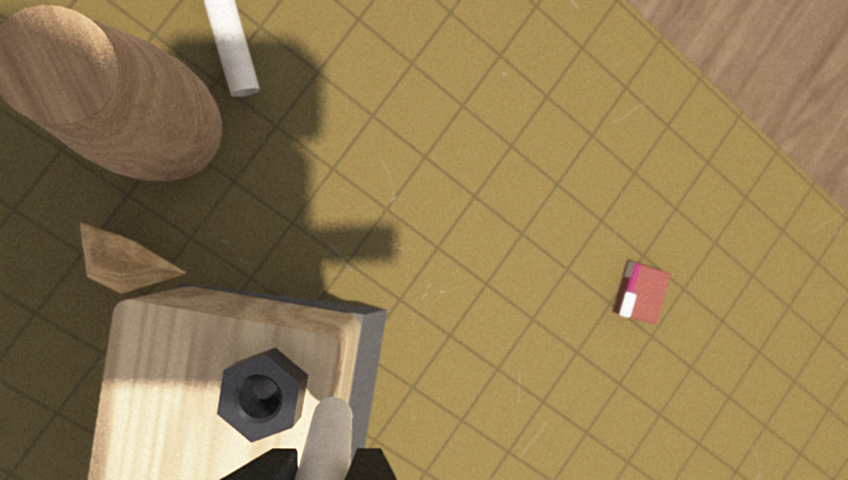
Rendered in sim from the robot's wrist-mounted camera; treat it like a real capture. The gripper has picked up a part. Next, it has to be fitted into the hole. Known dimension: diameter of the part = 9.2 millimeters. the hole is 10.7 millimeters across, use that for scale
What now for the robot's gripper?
Tilt the part's rear end 9.5 degrees to the left, pivoting on its leading end. Shift the part 20.6 mm to the left and 1.3 mm toward the top of the picture. Then push it straight in.
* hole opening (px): (258, 398)
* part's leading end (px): (332, 416)
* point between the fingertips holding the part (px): (328, 477)
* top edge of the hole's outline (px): (257, 377)
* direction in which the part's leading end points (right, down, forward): [-0.12, 0.01, 0.99]
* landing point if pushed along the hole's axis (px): (339, 405)
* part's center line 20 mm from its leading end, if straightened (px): (310, 453)
